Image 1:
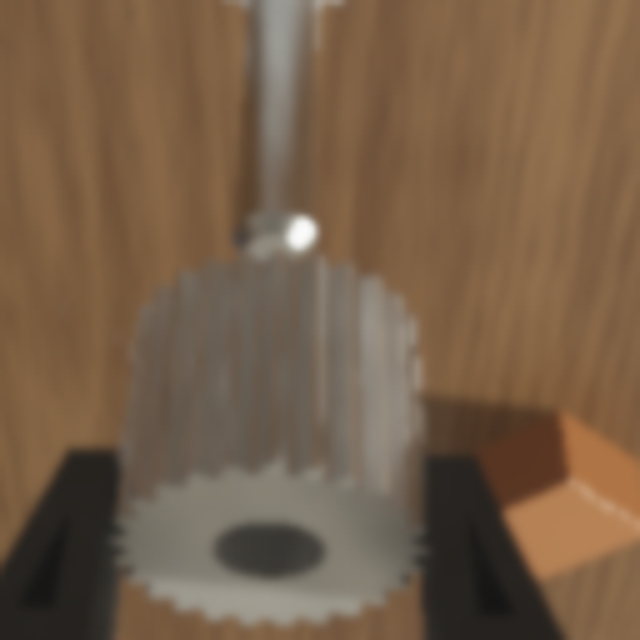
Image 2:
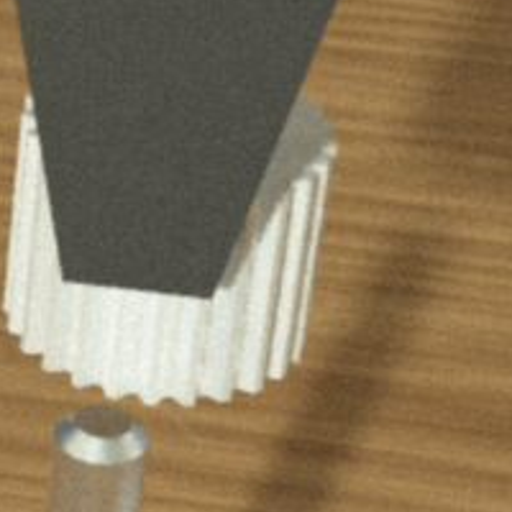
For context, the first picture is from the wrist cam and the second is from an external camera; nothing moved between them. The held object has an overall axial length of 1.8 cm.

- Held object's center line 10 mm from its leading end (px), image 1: (272, 451)
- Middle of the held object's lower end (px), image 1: (276, 337)
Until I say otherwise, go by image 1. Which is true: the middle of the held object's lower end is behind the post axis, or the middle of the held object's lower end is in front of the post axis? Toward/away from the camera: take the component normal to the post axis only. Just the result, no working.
In front
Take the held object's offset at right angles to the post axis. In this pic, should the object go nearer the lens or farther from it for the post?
Farther
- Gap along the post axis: 11 mm
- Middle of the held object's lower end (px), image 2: (155, 318)
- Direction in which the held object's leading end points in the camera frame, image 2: [-0.04, 0.83, 0.56]
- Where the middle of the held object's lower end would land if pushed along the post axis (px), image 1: (279, 230)
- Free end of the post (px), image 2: (103, 421)
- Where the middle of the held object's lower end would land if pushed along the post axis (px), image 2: (141, 431)
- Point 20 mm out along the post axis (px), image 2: (127, 208)
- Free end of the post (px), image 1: (272, 251)
